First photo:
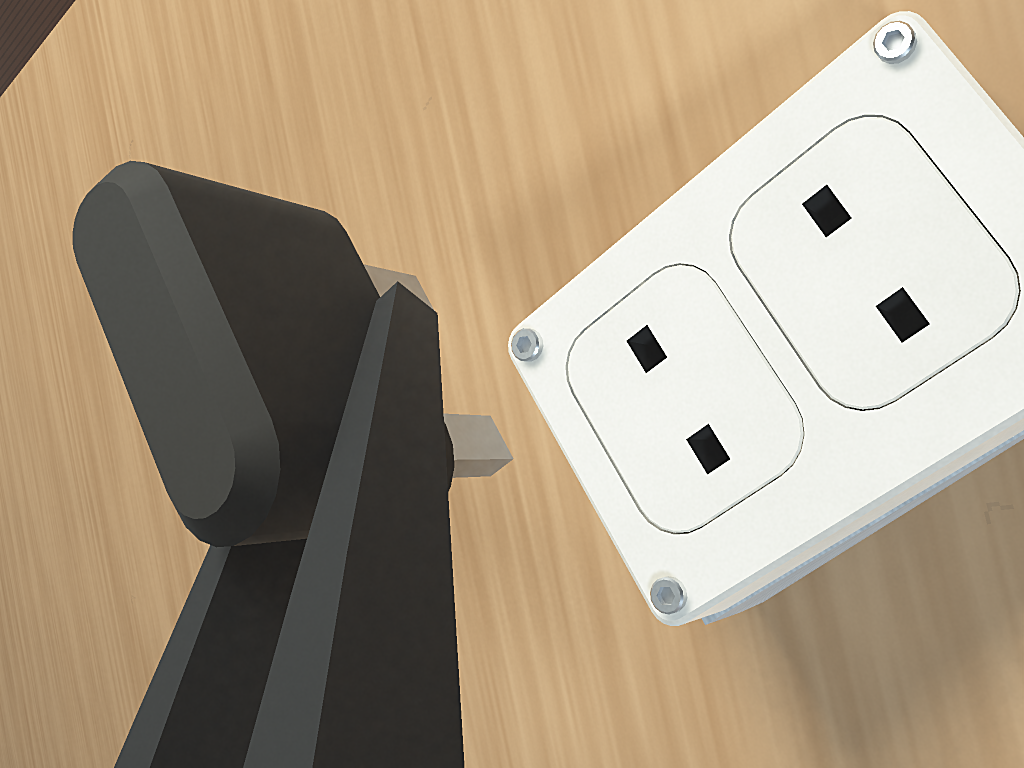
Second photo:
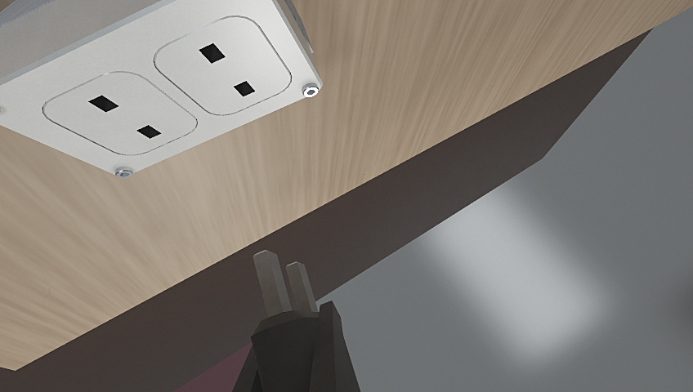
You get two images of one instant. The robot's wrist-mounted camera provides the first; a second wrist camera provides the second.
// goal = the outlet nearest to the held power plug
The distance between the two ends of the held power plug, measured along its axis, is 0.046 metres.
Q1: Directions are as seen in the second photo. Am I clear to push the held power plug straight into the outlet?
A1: Yes. It's lined up and straight, so slide it straight in.
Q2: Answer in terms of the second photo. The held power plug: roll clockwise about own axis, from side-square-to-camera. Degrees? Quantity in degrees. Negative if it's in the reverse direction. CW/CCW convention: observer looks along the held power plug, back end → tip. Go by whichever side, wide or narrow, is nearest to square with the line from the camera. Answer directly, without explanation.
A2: -19
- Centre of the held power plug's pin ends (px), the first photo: [454, 373]
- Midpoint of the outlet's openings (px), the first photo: [676, 398]
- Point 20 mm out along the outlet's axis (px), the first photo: [626, 393]
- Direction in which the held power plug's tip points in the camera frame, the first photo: [0.55, 0.05, 0.83]
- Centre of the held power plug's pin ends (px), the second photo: [280, 259]
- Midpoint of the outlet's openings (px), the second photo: [229, 72]
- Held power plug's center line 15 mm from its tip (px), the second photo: [295, 311]
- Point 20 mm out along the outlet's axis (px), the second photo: [242, 120]
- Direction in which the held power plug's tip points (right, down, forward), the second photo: [-0.32, -0.87, 0.36]
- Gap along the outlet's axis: 67.8 mm
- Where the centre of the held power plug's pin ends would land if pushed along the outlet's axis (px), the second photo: [229, 73]
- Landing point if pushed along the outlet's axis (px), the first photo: [676, 395]
